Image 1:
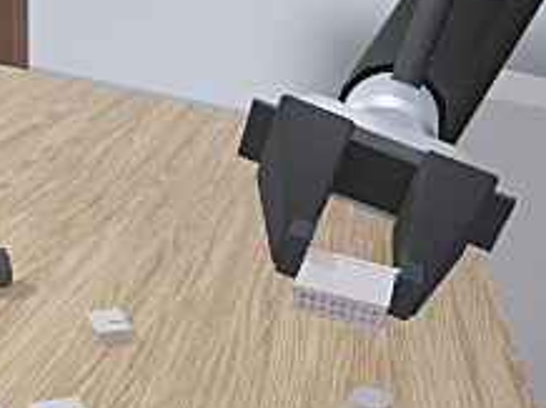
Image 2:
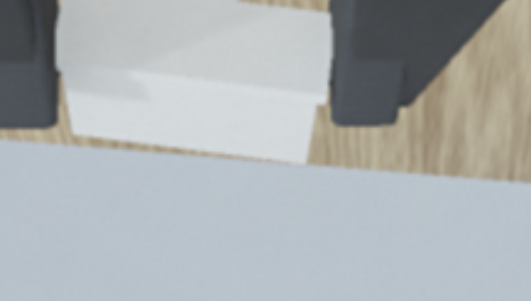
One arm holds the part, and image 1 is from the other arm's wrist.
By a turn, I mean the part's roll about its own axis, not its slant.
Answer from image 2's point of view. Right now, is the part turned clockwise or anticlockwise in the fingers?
Clockwise
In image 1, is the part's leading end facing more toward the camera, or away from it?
Toward
